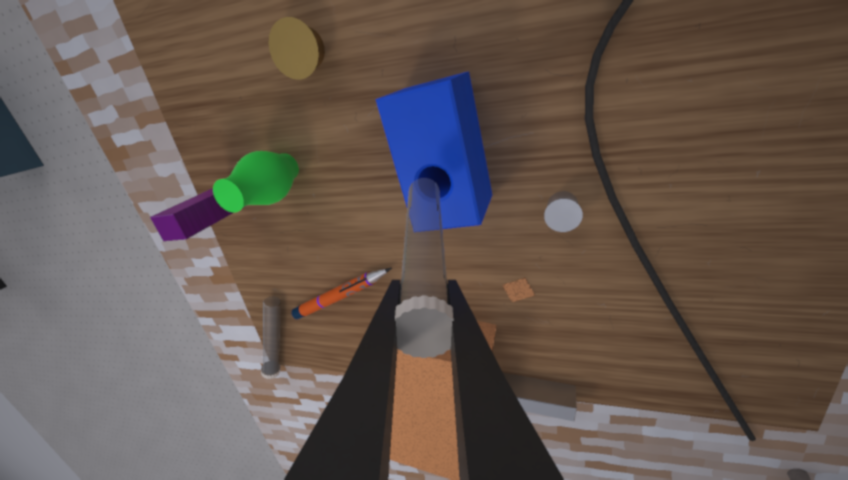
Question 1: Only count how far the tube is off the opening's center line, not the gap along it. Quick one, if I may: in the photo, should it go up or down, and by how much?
Down, 2.4 mm

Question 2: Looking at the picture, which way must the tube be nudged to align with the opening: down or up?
Down

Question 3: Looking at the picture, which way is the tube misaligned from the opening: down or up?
Up

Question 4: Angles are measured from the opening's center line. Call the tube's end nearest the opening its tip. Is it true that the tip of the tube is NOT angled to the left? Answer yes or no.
no

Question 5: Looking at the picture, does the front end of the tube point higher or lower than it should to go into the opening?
higher

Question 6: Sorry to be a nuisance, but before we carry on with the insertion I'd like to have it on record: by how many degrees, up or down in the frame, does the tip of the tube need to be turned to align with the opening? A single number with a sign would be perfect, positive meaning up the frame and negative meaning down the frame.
-2°
